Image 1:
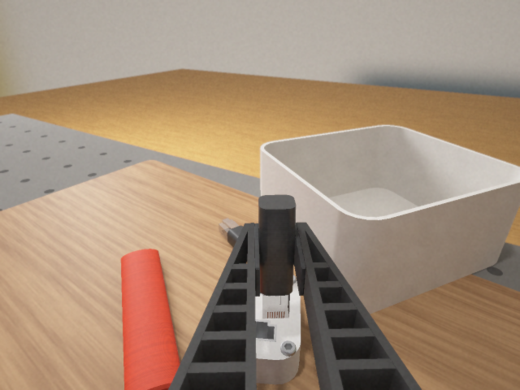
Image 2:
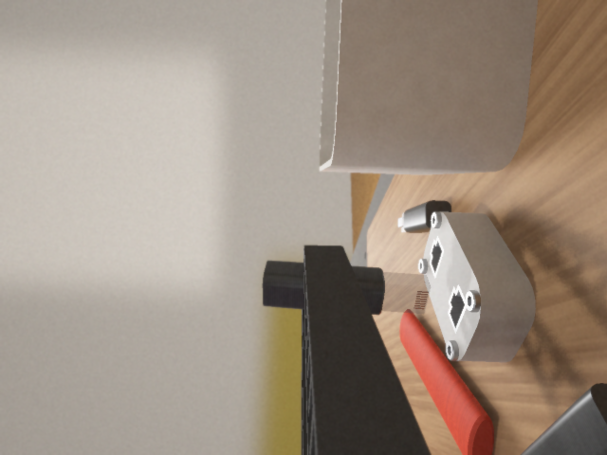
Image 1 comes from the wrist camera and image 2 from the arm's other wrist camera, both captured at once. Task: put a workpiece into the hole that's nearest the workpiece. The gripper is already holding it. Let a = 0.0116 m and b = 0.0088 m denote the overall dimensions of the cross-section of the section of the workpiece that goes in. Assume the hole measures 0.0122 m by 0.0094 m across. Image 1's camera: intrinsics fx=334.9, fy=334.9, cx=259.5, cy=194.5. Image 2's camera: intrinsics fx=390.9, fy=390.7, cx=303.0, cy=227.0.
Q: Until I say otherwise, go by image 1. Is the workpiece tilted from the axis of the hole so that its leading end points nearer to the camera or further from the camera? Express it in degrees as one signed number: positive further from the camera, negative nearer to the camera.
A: -3
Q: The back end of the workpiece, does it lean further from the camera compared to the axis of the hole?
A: yes
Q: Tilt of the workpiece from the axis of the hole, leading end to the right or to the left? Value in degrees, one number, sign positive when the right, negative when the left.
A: 0
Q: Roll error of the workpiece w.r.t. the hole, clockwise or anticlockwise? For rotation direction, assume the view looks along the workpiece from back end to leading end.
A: anticlockwise
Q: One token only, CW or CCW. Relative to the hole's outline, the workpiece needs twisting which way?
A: CW
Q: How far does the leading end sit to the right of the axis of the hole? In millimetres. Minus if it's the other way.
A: 6
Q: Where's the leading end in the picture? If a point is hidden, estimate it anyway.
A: (275,313)
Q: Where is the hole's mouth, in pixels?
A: (260,331)
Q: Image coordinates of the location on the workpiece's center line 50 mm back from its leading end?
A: (276,212)
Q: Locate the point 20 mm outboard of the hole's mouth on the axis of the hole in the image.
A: (260,299)
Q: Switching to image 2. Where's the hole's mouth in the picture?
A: (457,309)
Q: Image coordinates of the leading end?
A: (425,294)
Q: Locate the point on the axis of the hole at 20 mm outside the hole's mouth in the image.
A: (399,307)
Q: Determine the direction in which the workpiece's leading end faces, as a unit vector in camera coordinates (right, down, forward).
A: [1.00, 0.06, -0.05]
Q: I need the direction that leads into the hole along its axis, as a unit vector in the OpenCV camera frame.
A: [1.00, 0.04, 0.01]
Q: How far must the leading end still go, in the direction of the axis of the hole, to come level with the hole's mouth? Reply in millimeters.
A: 12 mm
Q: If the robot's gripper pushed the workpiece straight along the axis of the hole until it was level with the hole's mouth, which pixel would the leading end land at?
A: (462,295)
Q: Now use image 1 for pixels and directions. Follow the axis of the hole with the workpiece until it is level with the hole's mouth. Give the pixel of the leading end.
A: (274,332)
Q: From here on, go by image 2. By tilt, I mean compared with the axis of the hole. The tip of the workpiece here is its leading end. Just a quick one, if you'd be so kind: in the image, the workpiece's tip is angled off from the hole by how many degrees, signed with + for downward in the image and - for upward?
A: +2°
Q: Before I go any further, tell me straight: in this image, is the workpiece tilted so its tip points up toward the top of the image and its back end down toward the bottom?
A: No
